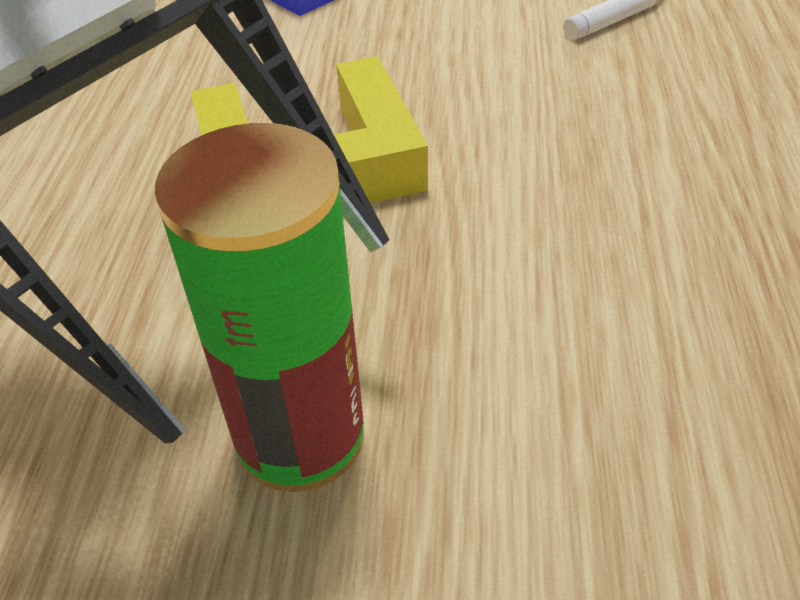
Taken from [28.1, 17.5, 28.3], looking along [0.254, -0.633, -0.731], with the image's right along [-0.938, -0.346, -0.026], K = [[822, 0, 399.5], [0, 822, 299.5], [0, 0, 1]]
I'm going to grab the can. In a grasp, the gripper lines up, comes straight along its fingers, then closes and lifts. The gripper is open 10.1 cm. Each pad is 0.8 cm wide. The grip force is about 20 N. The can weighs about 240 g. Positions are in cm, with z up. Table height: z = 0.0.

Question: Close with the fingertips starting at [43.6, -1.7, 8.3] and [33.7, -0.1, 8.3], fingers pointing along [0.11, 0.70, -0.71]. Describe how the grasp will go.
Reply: It slips out as the fingers close.
